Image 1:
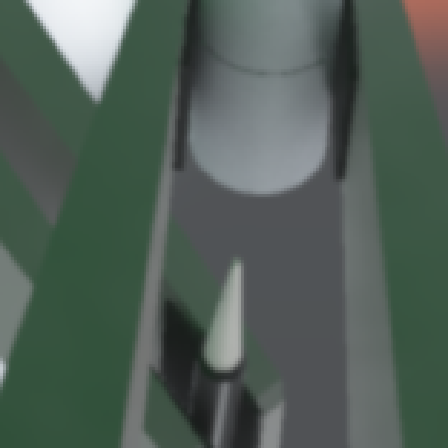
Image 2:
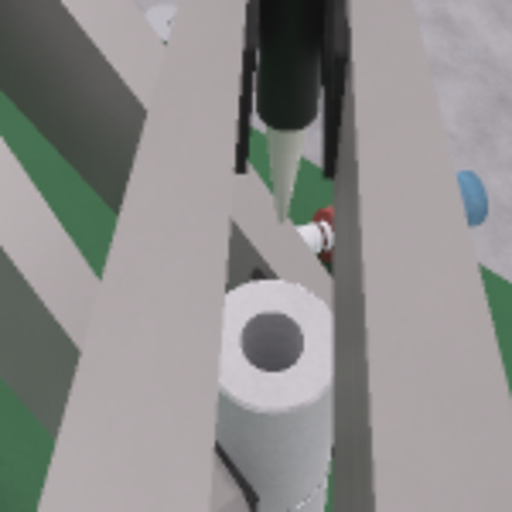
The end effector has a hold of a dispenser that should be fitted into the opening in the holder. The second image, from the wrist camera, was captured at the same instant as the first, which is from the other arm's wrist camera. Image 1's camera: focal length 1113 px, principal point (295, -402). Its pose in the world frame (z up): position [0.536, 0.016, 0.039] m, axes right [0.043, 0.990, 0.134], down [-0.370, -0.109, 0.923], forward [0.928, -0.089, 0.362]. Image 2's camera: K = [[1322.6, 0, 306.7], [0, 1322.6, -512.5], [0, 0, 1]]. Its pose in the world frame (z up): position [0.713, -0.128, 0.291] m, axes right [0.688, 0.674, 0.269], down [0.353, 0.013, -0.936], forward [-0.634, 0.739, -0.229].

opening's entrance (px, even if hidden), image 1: (257, 140)
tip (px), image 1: (236, 261)
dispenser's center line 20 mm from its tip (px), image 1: (220, 367)
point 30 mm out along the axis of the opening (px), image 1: (242, 314)
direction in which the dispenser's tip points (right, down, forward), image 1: [0.13, -0.94, -0.32]
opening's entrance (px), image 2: (272, 341)
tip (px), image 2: (281, 220)
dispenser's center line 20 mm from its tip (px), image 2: (288, 91)
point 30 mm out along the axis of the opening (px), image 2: (289, 154)
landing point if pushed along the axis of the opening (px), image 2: (269, 353)
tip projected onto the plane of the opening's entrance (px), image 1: (247, 133)
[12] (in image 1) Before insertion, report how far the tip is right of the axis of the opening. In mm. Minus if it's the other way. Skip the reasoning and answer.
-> -1.4
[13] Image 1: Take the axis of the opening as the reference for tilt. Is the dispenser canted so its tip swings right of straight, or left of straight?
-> Right
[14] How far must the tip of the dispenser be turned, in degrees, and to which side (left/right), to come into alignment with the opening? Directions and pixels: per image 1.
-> 3.0 degrees, left
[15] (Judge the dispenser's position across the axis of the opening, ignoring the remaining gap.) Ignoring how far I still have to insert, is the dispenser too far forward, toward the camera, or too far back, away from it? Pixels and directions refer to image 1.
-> It's too far back.
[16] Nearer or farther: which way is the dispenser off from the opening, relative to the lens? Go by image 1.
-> Farther
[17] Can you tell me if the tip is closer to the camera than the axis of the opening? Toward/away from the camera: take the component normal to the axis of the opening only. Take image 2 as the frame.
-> yes
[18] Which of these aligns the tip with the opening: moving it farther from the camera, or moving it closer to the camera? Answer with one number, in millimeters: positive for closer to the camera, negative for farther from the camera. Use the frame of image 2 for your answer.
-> -1.6
